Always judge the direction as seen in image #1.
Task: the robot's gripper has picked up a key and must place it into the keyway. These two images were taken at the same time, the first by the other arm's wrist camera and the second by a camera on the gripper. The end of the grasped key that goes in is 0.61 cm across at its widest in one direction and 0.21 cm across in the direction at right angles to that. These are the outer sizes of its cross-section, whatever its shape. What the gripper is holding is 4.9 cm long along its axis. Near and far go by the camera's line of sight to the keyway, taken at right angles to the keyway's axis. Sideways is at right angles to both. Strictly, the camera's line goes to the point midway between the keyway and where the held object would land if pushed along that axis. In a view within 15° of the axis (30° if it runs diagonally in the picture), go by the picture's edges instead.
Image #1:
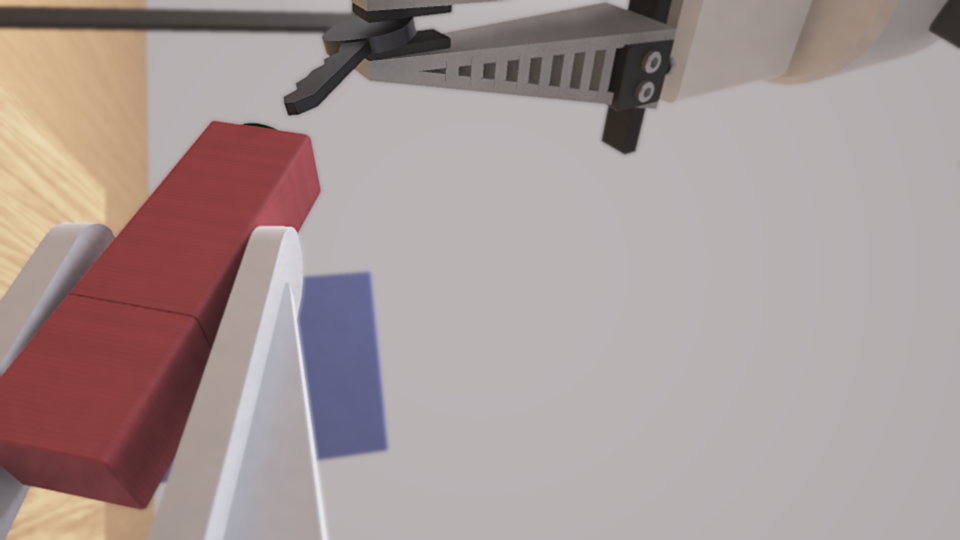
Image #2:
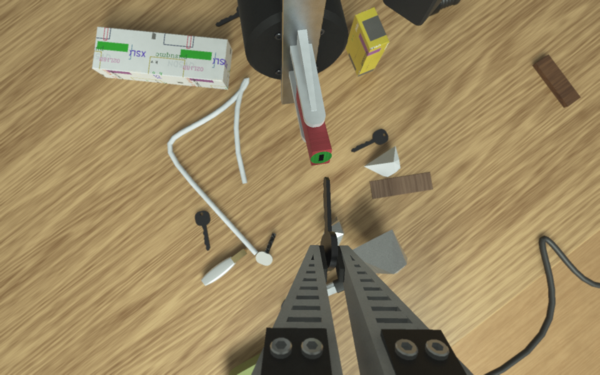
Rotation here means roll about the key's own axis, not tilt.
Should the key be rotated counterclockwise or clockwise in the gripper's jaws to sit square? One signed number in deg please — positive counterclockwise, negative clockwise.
-13
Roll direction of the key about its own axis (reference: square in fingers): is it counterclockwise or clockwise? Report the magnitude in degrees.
Counterclockwise, 13 deg
